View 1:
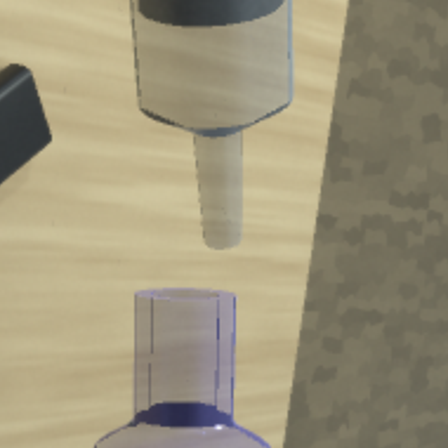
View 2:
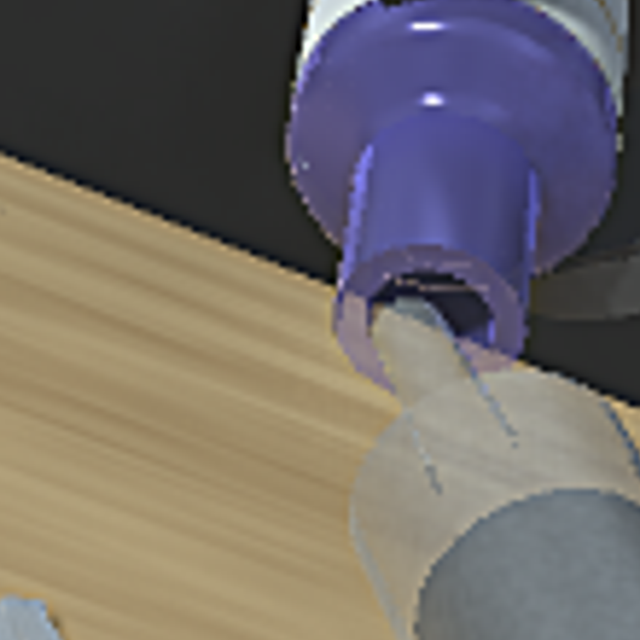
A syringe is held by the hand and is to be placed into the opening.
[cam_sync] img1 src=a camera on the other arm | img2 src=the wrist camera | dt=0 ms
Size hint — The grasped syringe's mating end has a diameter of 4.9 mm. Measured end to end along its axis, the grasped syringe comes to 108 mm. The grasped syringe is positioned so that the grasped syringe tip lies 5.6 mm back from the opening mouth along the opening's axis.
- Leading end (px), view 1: [222, 241]
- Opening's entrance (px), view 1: [185, 294]
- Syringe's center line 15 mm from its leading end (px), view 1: [215, 101]
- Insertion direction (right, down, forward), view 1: [-0.02, 0.96, 0.28]
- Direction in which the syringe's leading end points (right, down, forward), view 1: [0.06, 0.80, 0.60]
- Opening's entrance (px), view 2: [429, 323]
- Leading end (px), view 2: [406, 329]
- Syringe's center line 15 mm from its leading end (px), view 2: [489, 489]
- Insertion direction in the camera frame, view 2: [0.01, -0.69, 0.73]
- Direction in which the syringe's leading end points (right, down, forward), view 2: [-0.35, -0.64, 0.68]
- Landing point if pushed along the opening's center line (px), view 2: [415, 269]
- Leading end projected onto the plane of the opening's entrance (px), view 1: [221, 295]

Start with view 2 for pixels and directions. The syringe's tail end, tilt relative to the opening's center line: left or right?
Right

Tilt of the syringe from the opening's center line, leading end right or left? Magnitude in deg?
21° left

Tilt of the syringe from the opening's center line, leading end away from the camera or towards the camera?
Away

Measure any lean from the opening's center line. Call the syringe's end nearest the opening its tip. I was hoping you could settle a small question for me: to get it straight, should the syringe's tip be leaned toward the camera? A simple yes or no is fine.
Yes

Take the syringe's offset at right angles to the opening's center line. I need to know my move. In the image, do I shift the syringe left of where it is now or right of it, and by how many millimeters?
Right of it, 1 mm

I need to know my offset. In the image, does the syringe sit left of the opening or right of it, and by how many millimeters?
Left of it, 1 mm

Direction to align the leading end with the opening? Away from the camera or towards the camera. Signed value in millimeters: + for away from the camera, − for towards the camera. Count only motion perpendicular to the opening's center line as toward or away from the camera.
+4

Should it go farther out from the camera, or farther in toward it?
Farther out from the camera, 4 mm.
